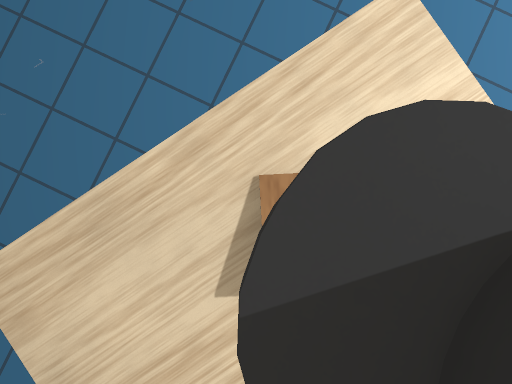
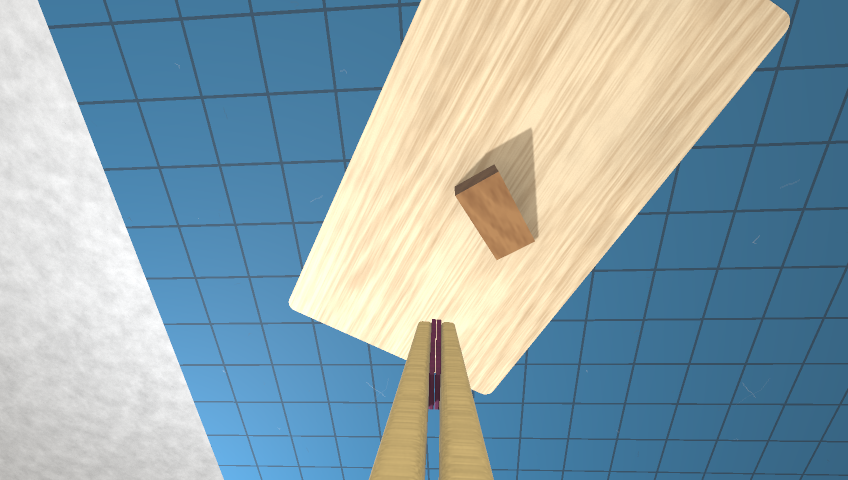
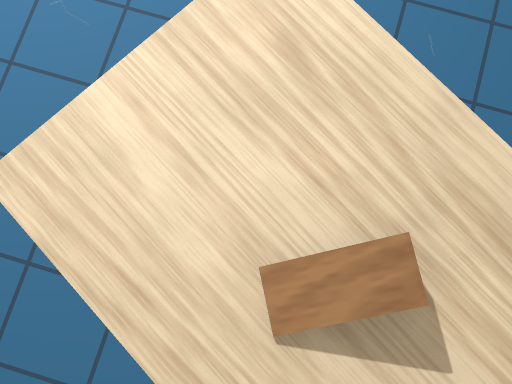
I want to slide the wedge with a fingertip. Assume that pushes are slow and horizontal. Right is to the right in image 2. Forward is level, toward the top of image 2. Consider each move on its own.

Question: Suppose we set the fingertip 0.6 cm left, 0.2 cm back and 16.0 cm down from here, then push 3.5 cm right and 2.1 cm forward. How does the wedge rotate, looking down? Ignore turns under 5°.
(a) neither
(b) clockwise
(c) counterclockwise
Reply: b

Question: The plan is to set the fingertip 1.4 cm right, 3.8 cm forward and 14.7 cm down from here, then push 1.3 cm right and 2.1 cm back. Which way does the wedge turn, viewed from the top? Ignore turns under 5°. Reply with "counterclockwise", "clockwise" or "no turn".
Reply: no turn

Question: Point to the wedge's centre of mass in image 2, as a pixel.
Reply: (491, 207)

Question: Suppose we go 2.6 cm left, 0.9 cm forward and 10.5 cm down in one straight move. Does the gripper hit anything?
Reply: No.

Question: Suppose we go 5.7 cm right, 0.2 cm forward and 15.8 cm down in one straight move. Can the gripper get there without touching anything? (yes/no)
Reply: no
